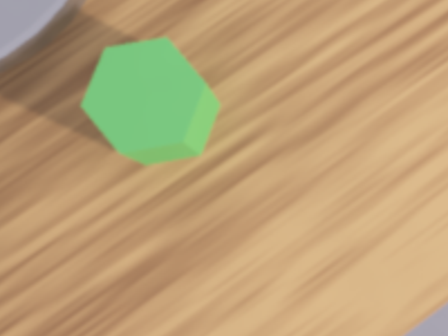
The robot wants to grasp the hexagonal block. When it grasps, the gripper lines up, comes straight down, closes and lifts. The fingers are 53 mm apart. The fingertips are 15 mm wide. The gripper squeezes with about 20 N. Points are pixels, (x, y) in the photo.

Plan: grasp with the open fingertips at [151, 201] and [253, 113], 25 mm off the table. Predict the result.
A finger catches its edge, and pushes it aside.
